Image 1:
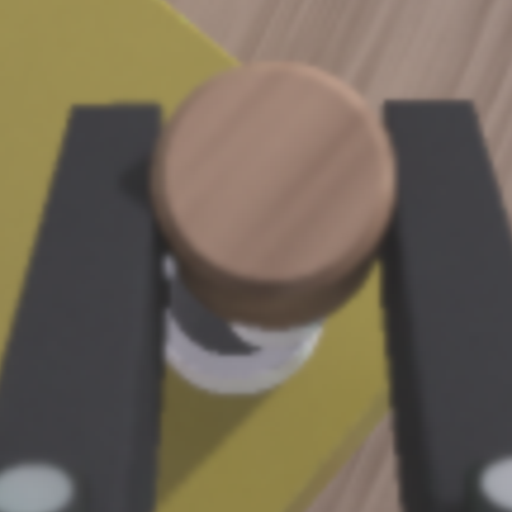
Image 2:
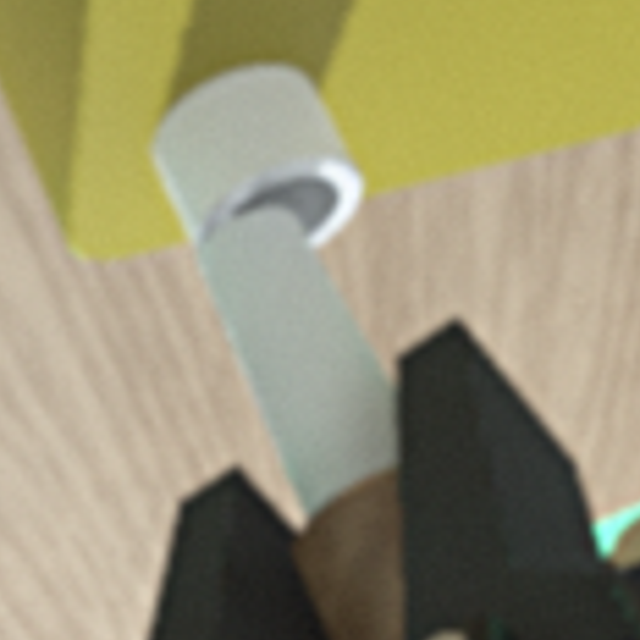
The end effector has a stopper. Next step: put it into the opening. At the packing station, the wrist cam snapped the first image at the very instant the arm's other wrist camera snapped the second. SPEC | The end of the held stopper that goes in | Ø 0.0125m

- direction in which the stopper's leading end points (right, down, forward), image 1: [0.00, 0.29, 0.96]
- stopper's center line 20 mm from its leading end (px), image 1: [274, 249]
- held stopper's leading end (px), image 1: [275, 293]
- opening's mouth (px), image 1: [234, 288]
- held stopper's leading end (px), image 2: [247, 241]
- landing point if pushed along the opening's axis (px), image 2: [246, 239]

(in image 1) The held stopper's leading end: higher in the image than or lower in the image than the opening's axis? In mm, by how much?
lower, 1 mm
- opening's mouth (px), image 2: [280, 218]
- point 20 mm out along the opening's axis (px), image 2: [365, 389]
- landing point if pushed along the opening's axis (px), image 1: [275, 293]

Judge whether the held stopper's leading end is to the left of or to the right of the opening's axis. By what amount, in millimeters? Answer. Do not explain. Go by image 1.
right, 4 mm

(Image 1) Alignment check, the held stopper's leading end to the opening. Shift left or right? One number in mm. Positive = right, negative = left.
-4
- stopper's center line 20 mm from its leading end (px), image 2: [332, 413]
